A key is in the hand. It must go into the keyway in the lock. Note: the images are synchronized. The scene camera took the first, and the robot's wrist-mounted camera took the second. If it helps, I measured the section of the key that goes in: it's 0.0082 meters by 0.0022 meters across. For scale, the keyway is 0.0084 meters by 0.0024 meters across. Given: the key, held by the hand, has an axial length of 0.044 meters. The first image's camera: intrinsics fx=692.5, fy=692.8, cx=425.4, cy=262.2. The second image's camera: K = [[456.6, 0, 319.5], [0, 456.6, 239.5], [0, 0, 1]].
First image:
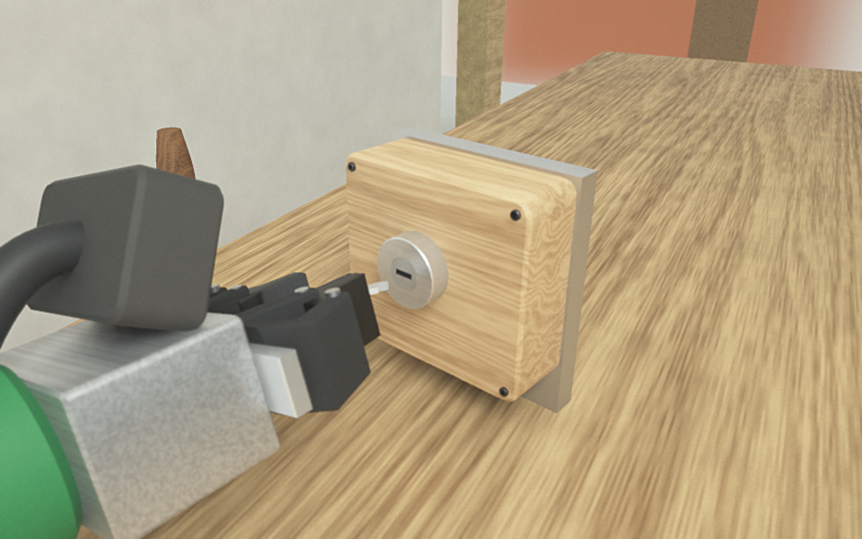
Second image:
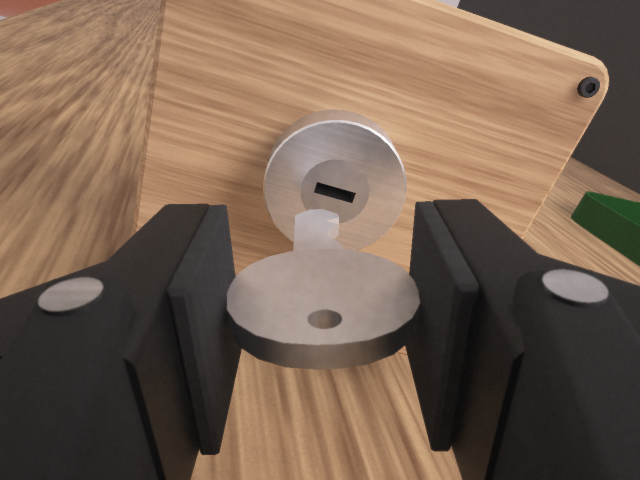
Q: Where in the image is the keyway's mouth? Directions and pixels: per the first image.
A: [403, 274]
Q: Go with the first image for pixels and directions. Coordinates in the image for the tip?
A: [386, 284]
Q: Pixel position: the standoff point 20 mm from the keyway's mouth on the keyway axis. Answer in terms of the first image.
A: [367, 292]
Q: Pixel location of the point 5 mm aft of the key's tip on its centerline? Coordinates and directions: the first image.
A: [377, 287]
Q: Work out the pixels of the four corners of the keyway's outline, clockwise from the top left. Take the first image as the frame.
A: [395, 268], [411, 274], [411, 280], [395, 273]
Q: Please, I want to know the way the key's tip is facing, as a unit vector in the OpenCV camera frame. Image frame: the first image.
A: [0.65, -0.24, 0.72]
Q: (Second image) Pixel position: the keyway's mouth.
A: [334, 192]
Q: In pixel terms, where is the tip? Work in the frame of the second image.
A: [316, 214]
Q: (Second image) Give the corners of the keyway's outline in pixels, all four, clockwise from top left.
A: [317, 181], [356, 192], [352, 203], [313, 192]
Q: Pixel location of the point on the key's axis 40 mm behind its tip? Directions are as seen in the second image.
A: [325, 334]
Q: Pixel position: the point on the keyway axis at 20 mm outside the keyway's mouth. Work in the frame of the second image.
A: [338, 237]
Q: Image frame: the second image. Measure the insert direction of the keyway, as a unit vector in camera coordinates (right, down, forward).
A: [0.00, -0.47, 0.88]
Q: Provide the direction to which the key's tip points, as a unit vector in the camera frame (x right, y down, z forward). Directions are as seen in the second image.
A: [-0.03, -0.39, 0.92]
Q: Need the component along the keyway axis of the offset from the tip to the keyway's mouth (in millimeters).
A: 7 mm
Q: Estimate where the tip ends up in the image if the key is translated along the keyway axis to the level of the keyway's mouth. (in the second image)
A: [316, 200]
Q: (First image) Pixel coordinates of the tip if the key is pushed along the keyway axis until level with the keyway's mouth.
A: [398, 278]
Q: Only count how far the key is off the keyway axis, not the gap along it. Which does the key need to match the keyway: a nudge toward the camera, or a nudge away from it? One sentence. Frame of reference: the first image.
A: It needs a nudge toward the camera.
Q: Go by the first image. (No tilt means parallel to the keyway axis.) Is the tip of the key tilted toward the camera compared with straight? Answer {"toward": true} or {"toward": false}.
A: {"toward": false}
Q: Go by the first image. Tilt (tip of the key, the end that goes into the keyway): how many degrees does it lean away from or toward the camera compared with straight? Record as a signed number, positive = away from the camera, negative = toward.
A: 3°
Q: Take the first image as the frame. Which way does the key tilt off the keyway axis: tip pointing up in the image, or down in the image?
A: Down
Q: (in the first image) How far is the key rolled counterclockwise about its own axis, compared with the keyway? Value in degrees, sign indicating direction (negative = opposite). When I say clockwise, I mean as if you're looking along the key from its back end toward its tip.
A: 18
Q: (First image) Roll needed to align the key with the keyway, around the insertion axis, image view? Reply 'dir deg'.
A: cw 18
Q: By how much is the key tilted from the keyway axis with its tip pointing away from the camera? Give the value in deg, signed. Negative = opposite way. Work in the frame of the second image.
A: 5
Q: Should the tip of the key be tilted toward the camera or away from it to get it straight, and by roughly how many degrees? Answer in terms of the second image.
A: Toward the camera, 5°
